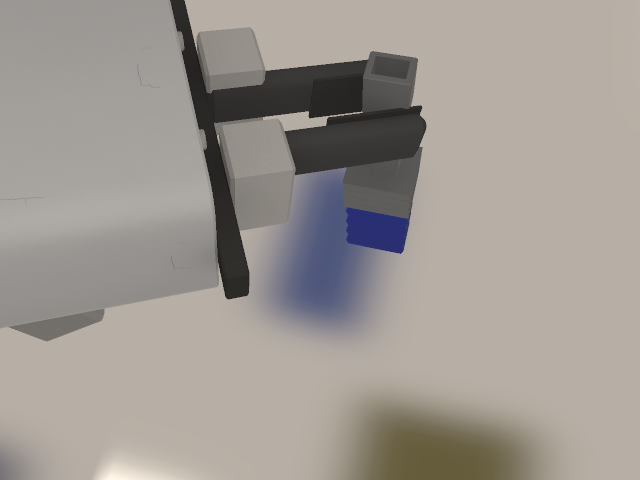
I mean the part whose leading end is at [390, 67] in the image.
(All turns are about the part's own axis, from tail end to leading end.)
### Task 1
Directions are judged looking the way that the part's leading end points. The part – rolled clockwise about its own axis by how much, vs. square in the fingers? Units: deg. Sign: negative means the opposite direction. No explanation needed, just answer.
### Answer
-29.4
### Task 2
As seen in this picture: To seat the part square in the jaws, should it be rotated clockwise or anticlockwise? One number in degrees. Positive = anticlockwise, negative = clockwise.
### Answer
29.4
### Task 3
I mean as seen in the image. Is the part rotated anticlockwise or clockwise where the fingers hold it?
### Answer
Clockwise
